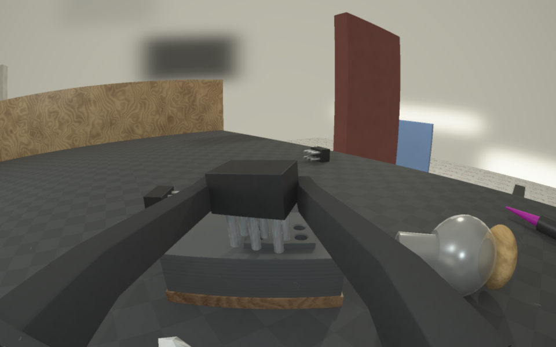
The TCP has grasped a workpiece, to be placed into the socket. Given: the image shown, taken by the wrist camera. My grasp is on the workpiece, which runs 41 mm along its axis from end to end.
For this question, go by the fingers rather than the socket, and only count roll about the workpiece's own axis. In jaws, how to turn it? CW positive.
-19°
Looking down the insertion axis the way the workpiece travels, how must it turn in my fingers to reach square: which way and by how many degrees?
Counterclockwise, 19 degrees
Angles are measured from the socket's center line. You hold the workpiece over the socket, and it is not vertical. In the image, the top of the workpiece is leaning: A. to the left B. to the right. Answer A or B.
A
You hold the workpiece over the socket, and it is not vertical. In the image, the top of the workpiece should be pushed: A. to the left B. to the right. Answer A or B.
B
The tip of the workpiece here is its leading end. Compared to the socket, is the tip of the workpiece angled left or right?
Right.
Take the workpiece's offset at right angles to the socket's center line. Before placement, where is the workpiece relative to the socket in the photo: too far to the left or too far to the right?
It's too far to the left.
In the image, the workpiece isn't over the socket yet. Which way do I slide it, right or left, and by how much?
Right, 10.2 mm
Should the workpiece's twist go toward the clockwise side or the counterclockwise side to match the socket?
counterclockwise
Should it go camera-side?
No.
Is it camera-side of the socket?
Yes.
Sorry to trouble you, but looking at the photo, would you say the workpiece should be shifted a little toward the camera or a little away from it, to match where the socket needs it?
away
